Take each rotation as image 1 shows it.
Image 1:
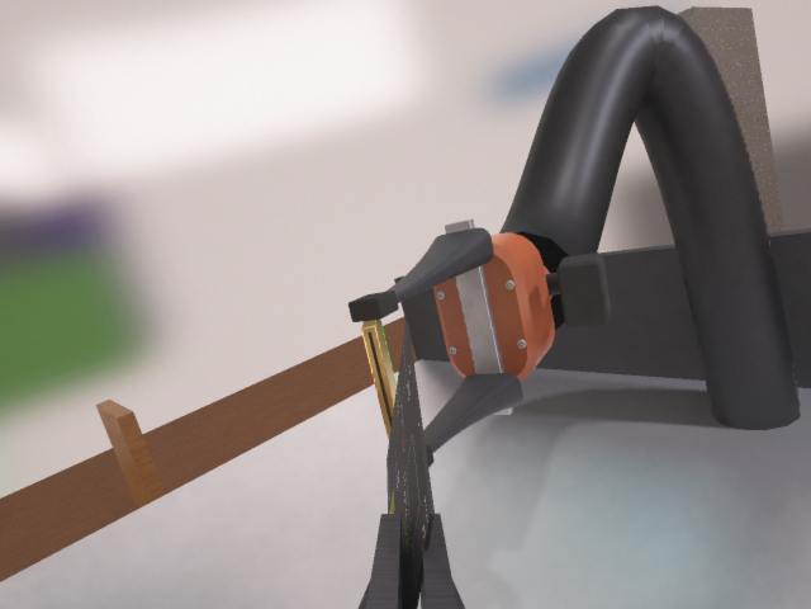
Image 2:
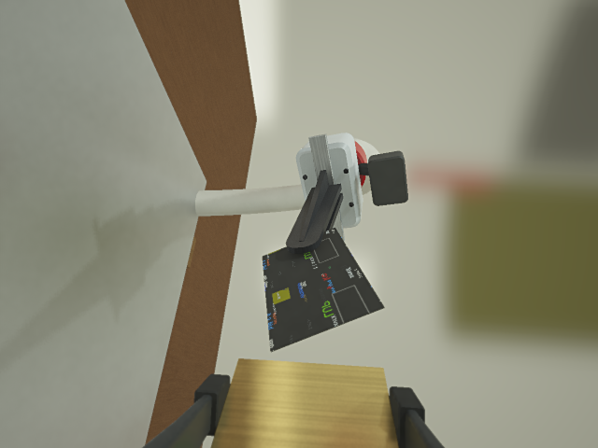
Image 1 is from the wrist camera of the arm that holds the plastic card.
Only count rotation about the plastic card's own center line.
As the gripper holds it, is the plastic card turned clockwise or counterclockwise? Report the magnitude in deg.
Clockwise, 8°
